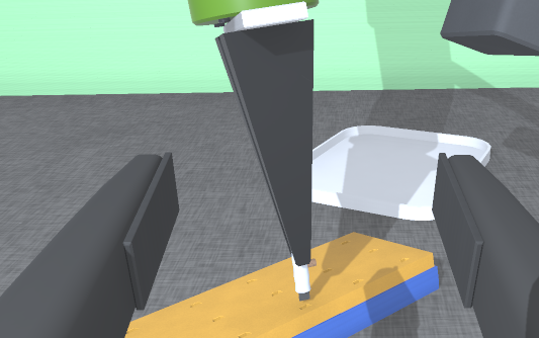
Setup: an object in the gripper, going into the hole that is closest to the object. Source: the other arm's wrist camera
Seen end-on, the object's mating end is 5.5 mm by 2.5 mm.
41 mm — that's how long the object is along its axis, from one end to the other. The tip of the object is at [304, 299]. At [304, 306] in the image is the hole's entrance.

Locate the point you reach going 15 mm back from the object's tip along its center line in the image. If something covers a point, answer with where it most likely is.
[301, 271]
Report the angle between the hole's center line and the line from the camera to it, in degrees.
65°
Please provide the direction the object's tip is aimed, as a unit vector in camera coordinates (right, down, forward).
[0.08, 0.95, 0.30]
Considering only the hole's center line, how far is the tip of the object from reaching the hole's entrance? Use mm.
3 mm
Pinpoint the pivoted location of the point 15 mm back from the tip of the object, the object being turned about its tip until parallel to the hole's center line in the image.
[299, 271]
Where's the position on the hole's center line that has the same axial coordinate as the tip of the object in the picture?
[303, 301]
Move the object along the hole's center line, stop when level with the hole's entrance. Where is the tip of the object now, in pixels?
[304, 303]
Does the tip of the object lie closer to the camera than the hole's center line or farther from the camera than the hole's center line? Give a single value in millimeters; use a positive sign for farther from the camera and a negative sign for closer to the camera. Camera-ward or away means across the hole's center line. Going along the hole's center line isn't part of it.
+3
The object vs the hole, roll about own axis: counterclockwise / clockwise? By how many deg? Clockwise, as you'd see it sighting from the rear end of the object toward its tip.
Unclear from this view: somewhere between 38° clockwise and 5° counterclockwise. A closer look or another angle would help.
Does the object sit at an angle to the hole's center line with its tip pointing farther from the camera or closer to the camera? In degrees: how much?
Farther, 5°
